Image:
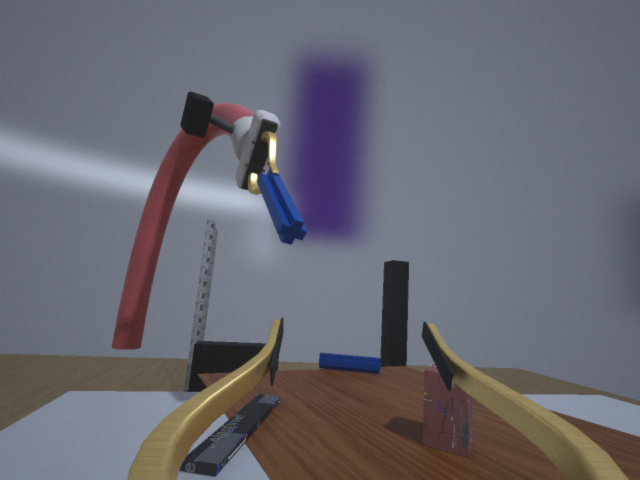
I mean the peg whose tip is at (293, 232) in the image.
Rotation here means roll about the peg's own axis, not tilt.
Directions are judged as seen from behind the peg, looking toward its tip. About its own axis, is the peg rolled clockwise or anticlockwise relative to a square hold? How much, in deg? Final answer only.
Anticlockwise, 6.8 degrees
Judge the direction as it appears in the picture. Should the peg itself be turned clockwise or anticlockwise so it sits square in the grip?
Anticlockwise
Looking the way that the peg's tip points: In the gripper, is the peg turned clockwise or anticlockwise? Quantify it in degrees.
Anticlockwise, 6.8 degrees
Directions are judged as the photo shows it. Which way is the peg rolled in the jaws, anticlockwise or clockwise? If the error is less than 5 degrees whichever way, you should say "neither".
Clockwise
